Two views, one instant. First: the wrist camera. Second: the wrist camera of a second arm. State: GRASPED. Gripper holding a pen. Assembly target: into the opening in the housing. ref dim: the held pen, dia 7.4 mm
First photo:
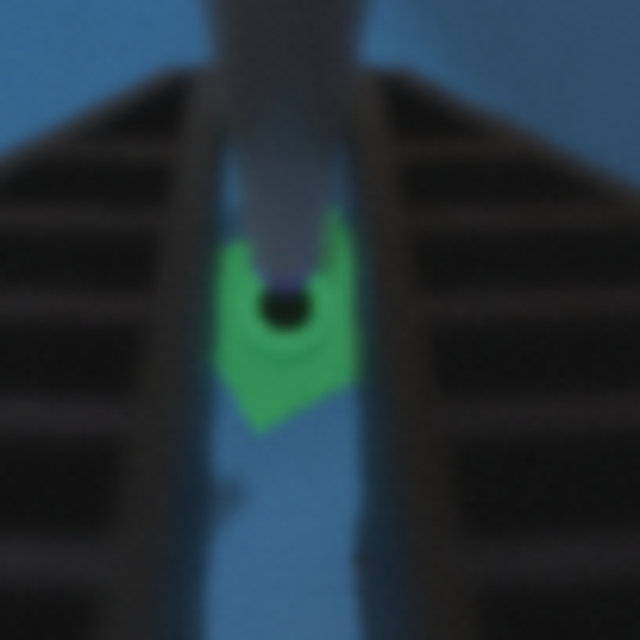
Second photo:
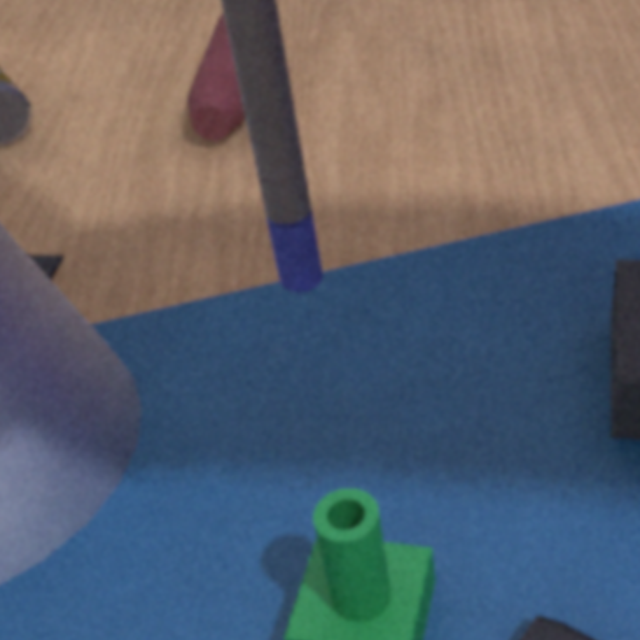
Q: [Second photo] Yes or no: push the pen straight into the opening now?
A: Yes. It's lined up and straight, so guide it straight in.
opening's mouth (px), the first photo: [285, 305]
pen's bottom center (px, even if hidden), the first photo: [285, 258]
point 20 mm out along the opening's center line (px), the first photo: [285, 293]
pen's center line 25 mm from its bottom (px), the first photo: [285, 229]
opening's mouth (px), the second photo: [346, 514]
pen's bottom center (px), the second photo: [302, 282]
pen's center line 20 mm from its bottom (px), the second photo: [283, 183]
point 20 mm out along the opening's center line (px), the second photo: [334, 452]
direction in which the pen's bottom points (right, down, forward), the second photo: [0.05, 0.73, 0.68]
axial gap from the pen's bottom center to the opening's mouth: 64.1 mm
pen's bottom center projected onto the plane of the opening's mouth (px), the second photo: [346, 514]
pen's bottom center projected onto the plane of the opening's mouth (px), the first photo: [285, 305]
